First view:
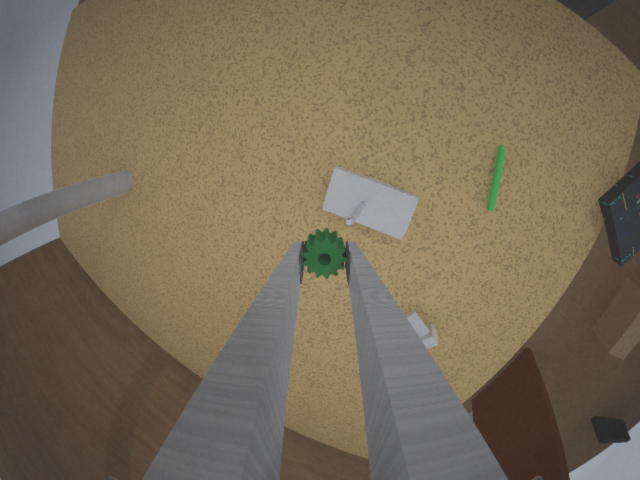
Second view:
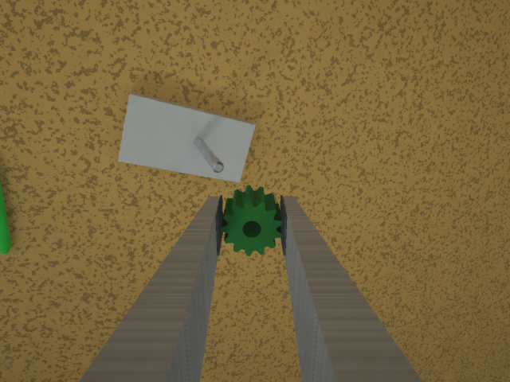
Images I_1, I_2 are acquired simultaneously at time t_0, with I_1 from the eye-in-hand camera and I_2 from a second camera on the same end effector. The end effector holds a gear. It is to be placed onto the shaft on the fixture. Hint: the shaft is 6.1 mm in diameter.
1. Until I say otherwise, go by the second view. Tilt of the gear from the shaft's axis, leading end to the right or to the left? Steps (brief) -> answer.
Leading end at [251, 211]
10 mm back along its center line: [251, 222]
If it were straight, that would be at [260, 221]
The difference has a component of 8.0 px to the left
At about 2.62 px/mm, that's 8.0 / 2.62 = 3.1 mm
Its back end leans asin(3.1 / 10) = 18° that way, so its leading end points to the right
So: Right

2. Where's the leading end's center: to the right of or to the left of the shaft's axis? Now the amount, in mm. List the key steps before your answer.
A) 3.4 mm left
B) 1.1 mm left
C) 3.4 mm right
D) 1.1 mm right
Leading end at [251, 211], shaft at [218, 167]
Gap along the axis ≈ 52.3 mm
Pushed straight on, it lands at [220, 171]
Its miss has a component of 2.1 px to the right
Scale that way ≈ 1.9 px/mm
Offset = 2.1 / 1.9 = 1.1 mm
So: D

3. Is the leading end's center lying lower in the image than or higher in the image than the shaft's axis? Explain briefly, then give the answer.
Leading end at [251, 211], shaft at [218, 167]
Gap along the axis ≈ 52.3 mm
Pushed straight on, it lands at [220, 171]
Its miss has a component of 3.7 px toward the bottom of the picture
Scale that way ≈ 1.84 px/mm
Offset = 3.7 / 1.84 = 2.0 mm
So: Lower

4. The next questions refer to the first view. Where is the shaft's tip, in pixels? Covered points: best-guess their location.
[348, 222]

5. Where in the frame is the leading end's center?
[324, 246]

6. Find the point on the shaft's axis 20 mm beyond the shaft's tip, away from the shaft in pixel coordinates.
[341, 231]

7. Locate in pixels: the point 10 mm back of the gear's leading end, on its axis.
[324, 254]

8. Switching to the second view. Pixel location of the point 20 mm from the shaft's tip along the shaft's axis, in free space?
[228, 180]

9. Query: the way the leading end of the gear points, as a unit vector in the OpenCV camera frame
[-0.01, -0.36, 0.93]

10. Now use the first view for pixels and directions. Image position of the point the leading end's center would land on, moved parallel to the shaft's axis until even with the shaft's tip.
[347, 219]
